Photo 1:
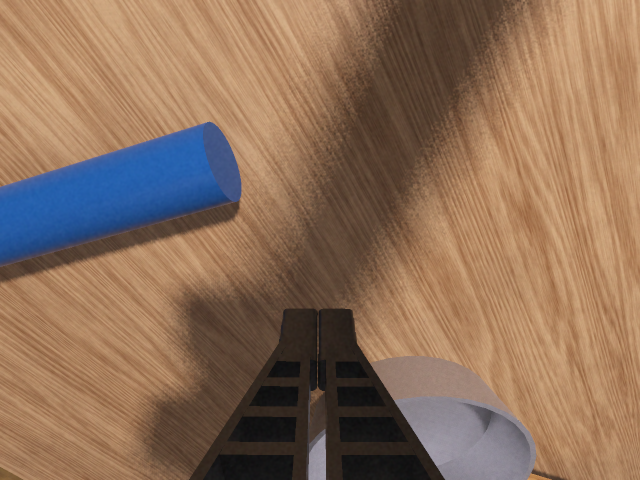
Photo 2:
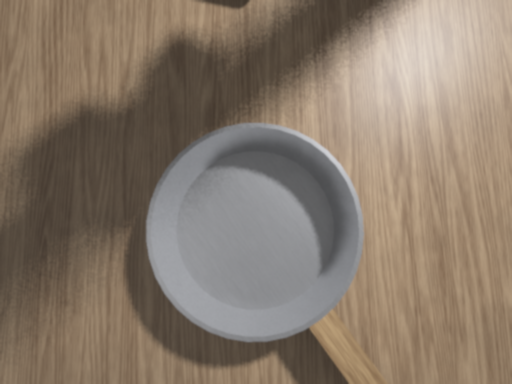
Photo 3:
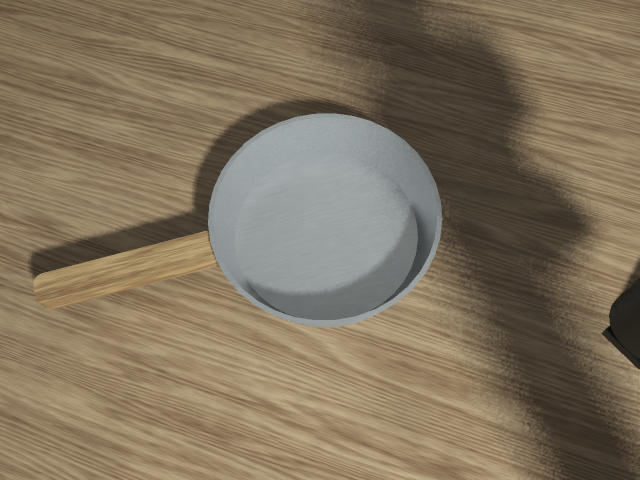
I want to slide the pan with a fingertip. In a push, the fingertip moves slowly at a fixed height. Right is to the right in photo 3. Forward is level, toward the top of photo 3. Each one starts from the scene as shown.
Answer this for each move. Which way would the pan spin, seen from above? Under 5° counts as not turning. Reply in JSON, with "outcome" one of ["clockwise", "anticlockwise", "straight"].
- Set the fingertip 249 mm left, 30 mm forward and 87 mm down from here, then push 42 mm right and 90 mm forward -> {"outcome": "clockwise"}
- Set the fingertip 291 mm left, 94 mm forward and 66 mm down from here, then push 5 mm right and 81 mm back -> {"outcome": "anticlockwise"}
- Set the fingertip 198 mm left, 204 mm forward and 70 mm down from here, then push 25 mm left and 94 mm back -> {"outcome": "anticlockwise"}
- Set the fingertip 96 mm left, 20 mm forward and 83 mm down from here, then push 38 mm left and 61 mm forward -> {"outcome": "anticlockwise"}
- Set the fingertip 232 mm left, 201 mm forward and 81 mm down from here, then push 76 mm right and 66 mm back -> {"outcome": "clockwise"}
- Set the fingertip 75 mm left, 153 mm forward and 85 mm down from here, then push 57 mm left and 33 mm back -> {"outcome": "straight"}
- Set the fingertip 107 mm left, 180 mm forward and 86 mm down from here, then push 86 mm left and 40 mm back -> {"outcome": "anticlockwise"}
